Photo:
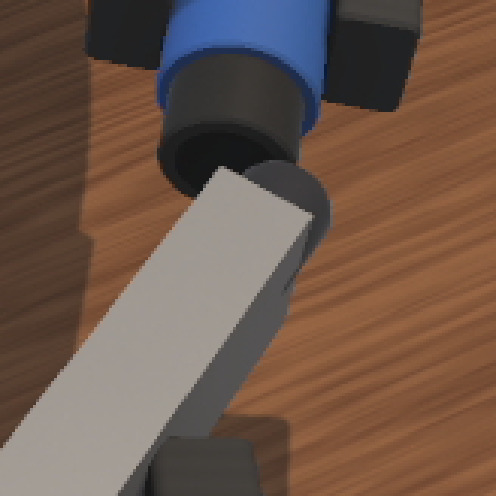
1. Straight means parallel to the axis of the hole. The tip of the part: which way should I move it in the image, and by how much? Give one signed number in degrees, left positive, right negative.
22°

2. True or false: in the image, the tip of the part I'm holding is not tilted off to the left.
True

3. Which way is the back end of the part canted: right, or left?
It's canted left.

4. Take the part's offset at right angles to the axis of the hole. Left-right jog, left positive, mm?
6.7 mm
